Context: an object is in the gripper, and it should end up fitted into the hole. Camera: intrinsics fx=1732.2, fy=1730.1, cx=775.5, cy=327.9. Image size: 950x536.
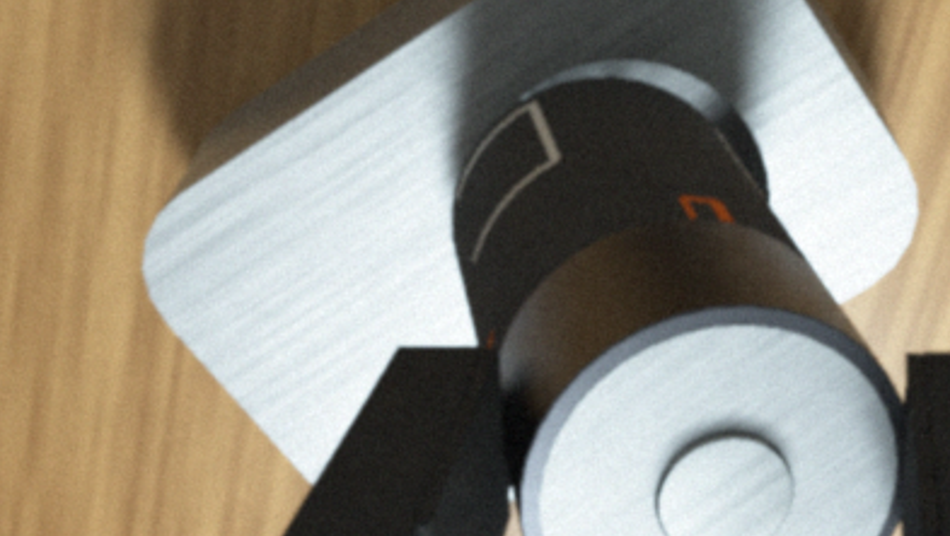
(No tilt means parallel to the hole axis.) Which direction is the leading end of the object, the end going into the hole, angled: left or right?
left
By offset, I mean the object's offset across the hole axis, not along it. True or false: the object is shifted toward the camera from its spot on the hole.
False
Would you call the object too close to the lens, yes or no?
No
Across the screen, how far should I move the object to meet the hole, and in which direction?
2.8 mm to the right
